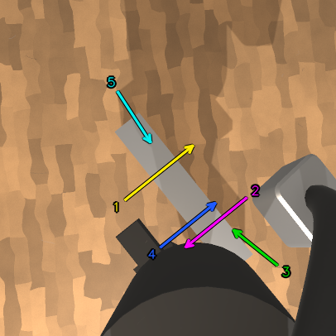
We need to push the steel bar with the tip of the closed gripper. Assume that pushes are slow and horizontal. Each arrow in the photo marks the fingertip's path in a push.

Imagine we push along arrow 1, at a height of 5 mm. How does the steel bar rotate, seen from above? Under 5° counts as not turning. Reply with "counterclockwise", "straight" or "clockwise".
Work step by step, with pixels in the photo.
The push goes from [125, 199] to [192, 145].
In the photo, it goes mostly right.
The center of mass is at [183, 192].
The push's line passes above the center of mass.
Pushing right, above the center of mass, turns it clockwise.
Answer: clockwise
